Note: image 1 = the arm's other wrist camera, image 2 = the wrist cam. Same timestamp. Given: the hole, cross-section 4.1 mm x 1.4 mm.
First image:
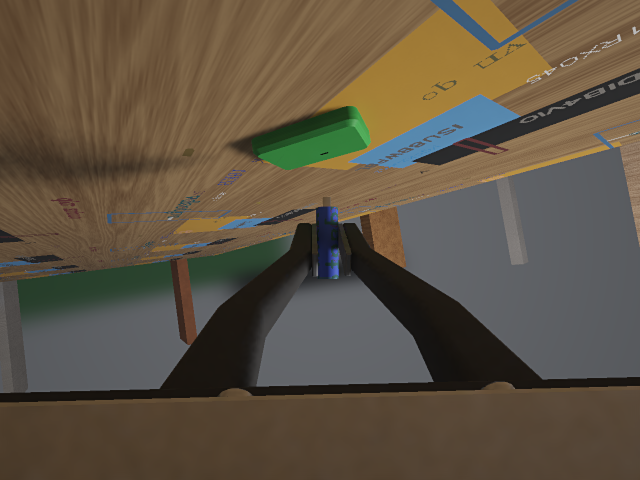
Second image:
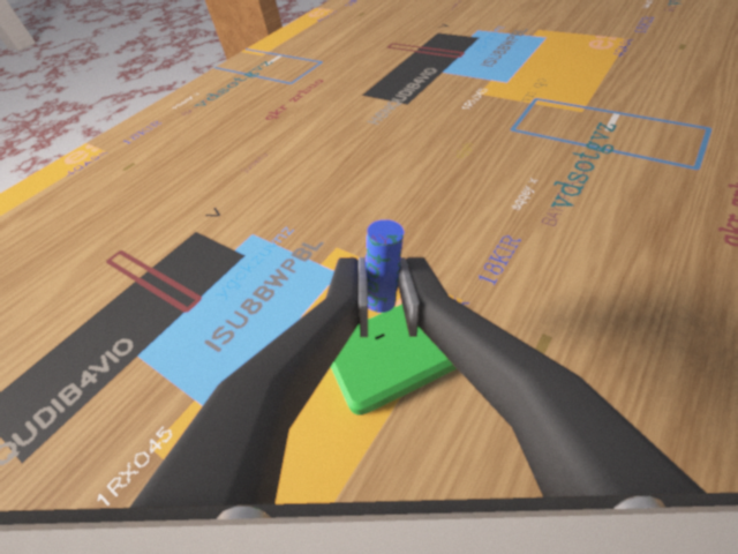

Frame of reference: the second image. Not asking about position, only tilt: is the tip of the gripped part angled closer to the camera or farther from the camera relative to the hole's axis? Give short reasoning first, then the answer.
Tip at (380, 310)
30 mm back along its center line: (384, 247)
If it were straight, that would be at (368, 245)
The difference has a component of 4.2 px closer to the camera
At about 2.63 px/mm, that's 4.2 / 2.63 = 1.6 mm
Its back end leans asin(1.6 / 30) = 3° that way, so its tip points farther from the camera
Final answer: farther
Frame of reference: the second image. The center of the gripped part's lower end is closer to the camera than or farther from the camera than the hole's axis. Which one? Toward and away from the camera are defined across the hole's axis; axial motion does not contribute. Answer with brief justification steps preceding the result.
The second image: tip at (380, 310), hole at (379, 336)
The first image: tip at (326, 197), hole at (324, 153)
Let g be the gap along the axis, d the offset away from the second image's camera, and s the offset to the right in the second image
s ≈ 1.8 mm
In the second image it looks 8.4 mm out along the axis: 0.54 g + 0.84 d - 0.01 s = 8.4
In the first image it looks 18.4 mm out along the axis: 0.94 g + 0.34 d = 18.4
Solving: g = 20.8 mm, d = -3.3 mm
Final answer: closer
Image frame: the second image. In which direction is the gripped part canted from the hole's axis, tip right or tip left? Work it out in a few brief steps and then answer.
Tip at (380, 310)
30 mm back along its center line: (384, 247)
If it were straight, that would be at (368, 245)
The difference has a component of 15.2 px right
At about 3.71 px/mm, that's 15.2 / 3.71 = 4.1 mm
Its back end leans asin(4.1 / 30) = 8° that way, so its tip points left
Final answer: left
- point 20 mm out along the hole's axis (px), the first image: (330, 196)
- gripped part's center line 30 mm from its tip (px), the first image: (327, 264)
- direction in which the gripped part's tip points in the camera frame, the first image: [-0.01, -1.00, 0.08]
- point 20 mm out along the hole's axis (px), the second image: (373, 304)
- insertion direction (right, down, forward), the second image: [0.12, 0.63, 0.76]
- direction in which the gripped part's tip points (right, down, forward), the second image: [-0.02, 0.61, 0.79]
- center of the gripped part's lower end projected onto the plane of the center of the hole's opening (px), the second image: (386, 343)
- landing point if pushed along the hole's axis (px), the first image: (319, 151)
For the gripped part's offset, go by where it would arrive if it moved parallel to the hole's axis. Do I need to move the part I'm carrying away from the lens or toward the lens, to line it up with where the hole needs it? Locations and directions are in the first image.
I need to move it away from the lens.
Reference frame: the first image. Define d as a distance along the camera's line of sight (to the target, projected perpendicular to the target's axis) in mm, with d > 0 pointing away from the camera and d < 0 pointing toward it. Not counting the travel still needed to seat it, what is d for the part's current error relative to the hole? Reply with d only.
-3.2
